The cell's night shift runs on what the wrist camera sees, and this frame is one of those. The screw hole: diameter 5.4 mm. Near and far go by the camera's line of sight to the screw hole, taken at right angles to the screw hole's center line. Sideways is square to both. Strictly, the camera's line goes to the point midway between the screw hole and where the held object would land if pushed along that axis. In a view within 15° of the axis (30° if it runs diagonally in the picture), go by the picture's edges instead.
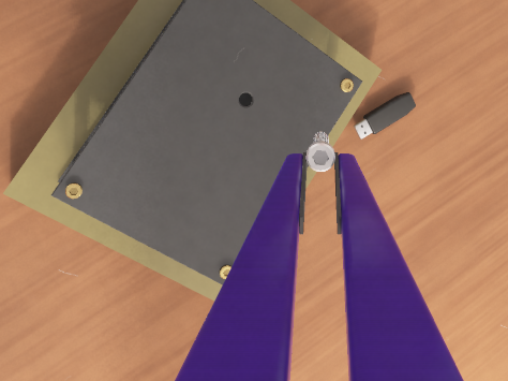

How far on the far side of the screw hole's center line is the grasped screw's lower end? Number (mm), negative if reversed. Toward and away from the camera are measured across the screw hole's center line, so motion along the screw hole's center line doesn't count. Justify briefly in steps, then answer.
Tip at (321, 138), screw hole at (246, 99)
Gap along the axis ≈ 43.9 mm
Pushed straight in, it lands at (285, 121)
Its miss has a component of 44.5 px farther from the camera
Scale that way ≈ 2.46 px/mm
Offset = 44.5 / 2.46 = 18.1 mm
Answer: 18.1
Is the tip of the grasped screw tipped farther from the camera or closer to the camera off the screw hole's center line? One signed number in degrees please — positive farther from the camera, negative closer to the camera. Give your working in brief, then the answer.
Tip at (321, 138)
30 mm back along its center line: (320, 154)
If it were straight, that would be at (356, 156)
The difference has a component of 30.6 px closer to the camera
At about 3.35 px/mm, that's 30.6 / 3.35 = 9.1 mm
Its back end leans asin(9.1 / 30) = 18° that way, so its tip points farther from the camera
Answer: 18
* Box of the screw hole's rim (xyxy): [239, 92, 252, 106]
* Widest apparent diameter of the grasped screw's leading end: 15 px
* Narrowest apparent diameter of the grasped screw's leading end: 15 px
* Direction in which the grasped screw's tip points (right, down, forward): [0.00, -0.08, 1.00]
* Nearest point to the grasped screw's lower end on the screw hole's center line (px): (274, 113)
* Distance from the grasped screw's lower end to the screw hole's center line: 18.1 mm
